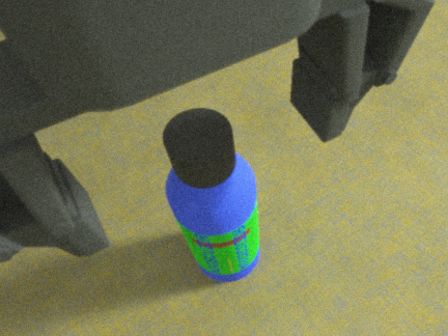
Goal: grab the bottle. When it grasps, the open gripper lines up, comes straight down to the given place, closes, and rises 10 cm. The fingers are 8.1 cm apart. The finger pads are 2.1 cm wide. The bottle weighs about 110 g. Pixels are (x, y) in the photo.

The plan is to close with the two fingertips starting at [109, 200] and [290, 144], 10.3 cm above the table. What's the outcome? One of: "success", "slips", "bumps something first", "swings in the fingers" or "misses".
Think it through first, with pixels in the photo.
Way in: clear.
The fingers overlap it by 1.6 cm from their tips.
Width at the pads: 2.7 cm
Once gripped, the pads press on it head-on.
Weight: about 110 g
Center of mass: [218, 215], 0.6 cm horizontally from the middle of where it's gripped
The pads can hold that.
Answer: success
